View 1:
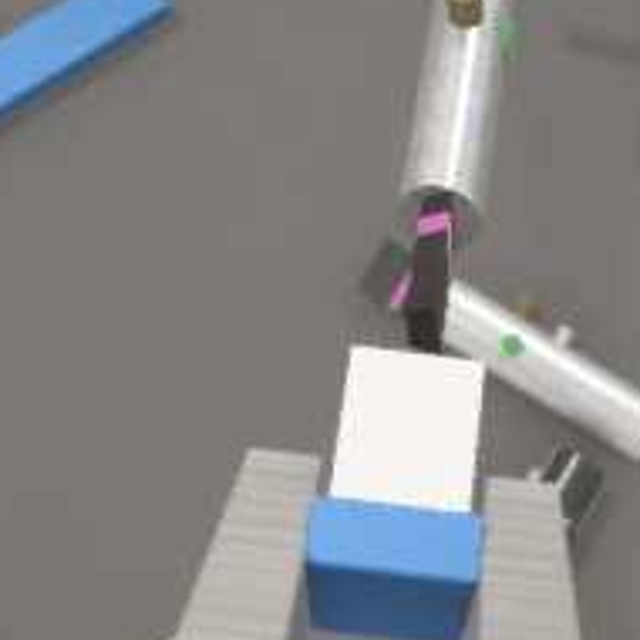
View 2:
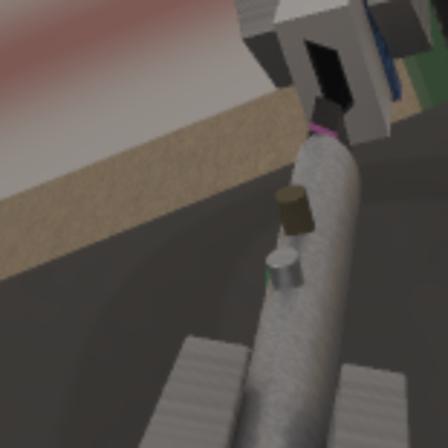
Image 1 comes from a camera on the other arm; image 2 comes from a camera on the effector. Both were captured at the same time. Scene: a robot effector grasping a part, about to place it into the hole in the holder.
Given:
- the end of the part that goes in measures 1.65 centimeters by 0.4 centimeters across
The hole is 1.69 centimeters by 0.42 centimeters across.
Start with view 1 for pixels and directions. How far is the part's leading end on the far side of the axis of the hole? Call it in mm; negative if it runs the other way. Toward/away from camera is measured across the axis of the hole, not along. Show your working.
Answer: View 1: tip at (421, 330), hole at (413, 398)
View 2: tip at (336, 131), hole at (332, 80)
Let g be the gap along the axis, d the offset away from view 1's camera, and s the offset to the right in view 1
s ≈ -0.1 mm
In view 1 it looks 8.3 mm out along the axis: 0.94 g - 0.34 d = 8.3
In view 2 it looks 9.0 mm out along the axis: 0.45 g + 0.8 d + 0.39 s = 9.0
Solving: g = 10.7 mm, d = 5.3 mm
So: 5.3

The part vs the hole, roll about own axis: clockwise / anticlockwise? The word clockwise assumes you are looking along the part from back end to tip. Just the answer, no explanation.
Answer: clockwise

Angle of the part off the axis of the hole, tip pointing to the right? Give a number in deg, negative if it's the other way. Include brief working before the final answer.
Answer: Tip at (421, 330)
30 mm back along its center line: (453, 128)
If it were straight, that would be at (447, 124)
The difference has a component of 6.4 px to the right
At about 7.32 px/mm, that's 6.4 / 7.32 = 0.9 mm
Its back end leans asin(0.9 / 30) = 2° that way, so its tip points to the left
So: -2

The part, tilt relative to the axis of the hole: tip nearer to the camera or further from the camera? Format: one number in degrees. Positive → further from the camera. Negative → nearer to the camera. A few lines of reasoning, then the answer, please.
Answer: Tip at (421, 330)
30 mm back along its center line: (453, 128)
If it were straight, that would be at (447, 124)
The difference has a component of 2.4 px further from the camera
At about 3.65 px/mm, that's 2.4 / 3.65 = 0.7 mm
Its back end leans asin(0.7 / 30) = 1° that way, so its tip points nearer to the camera
So: -1
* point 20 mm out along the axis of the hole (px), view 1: (432, 246)
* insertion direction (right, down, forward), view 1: [-0.10, 0.83, -0.55]
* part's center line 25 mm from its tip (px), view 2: (323, 207)
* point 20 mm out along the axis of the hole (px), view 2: (324, 131)
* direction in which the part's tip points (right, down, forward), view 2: [0.08, -0.42, 0.90]
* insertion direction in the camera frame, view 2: [0.05, -0.40, 0.92]
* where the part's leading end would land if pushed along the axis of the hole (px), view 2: (340, 104)
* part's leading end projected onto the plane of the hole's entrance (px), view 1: (411, 413)
